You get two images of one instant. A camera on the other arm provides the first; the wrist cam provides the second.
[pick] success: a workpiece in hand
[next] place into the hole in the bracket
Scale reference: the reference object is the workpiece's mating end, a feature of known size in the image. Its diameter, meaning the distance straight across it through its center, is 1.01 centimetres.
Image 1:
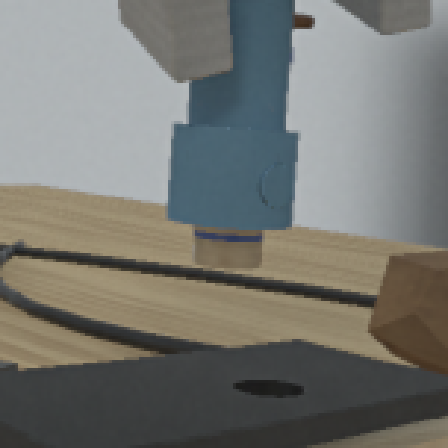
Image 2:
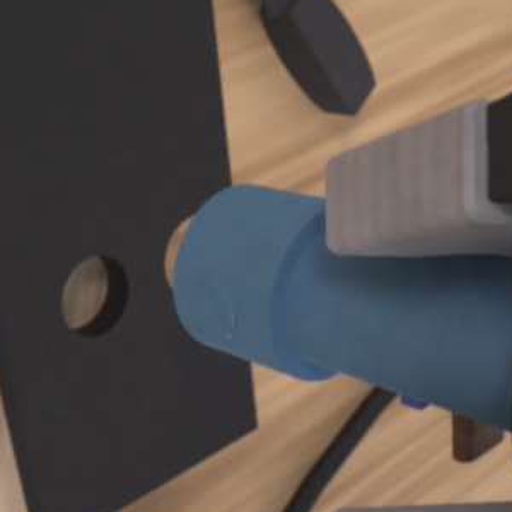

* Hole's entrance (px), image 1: [269, 388]
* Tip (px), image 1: [226, 264]
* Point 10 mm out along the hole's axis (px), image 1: [274, 323]
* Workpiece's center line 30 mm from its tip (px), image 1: [241, 55]
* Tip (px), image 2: [197, 256]
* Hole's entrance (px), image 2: [96, 296]
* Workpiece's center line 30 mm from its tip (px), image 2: [420, 319]
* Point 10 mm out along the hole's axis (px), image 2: [145, 314]
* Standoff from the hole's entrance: 1.89 cm
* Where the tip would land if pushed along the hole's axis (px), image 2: [95, 227]
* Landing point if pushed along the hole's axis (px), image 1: [217, 392]

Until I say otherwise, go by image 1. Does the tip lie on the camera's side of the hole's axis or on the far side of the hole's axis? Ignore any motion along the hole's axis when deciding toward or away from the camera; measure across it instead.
Camera's side

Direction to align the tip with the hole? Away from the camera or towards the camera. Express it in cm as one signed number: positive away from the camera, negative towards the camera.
+0.50

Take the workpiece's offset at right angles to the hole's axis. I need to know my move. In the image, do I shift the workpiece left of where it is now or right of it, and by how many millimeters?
Right of it, 7.6 mm

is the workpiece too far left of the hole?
yes

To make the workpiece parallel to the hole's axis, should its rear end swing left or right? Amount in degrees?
0°
